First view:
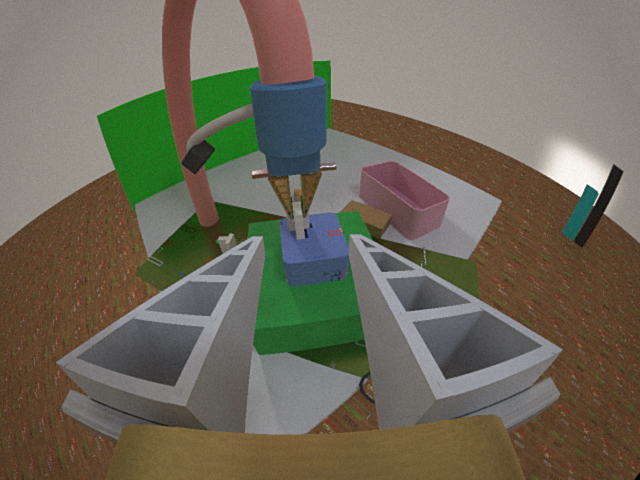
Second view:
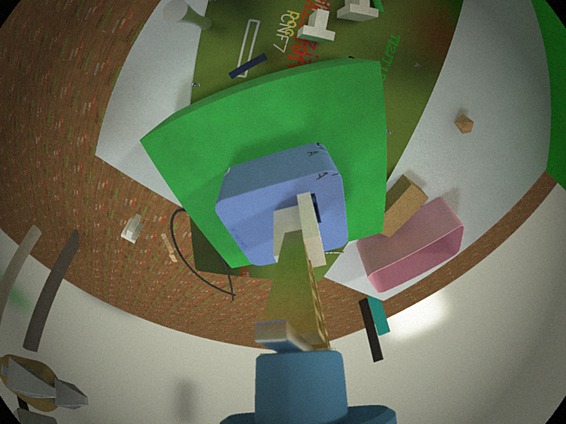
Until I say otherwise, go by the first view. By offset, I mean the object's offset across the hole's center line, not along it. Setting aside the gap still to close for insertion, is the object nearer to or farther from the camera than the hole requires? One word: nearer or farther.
nearer
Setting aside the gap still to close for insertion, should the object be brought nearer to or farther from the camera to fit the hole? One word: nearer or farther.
farther
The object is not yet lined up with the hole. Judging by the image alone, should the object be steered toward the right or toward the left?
Toward the right
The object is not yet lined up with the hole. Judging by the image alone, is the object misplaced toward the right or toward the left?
Toward the left
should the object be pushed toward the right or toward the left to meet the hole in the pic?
toward the right
